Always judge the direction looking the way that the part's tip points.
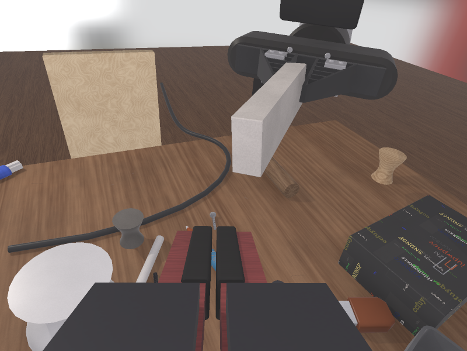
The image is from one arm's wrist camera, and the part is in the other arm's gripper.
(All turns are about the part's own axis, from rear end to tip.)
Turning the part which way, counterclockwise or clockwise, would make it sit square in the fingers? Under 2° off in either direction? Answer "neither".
Counterclockwise
